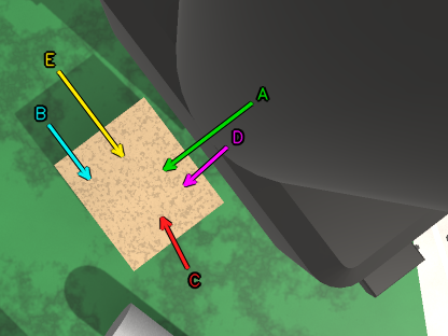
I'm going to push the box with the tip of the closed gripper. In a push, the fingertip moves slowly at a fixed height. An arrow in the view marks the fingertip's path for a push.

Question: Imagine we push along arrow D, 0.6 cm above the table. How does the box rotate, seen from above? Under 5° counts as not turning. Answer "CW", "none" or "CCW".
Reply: CW
